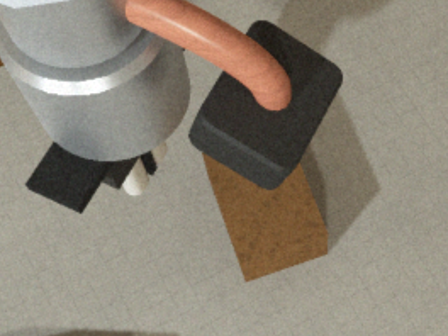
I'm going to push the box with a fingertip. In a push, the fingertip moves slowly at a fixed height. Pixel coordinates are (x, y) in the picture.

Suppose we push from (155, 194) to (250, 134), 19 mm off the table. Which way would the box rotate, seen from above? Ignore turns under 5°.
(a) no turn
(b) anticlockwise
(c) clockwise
c
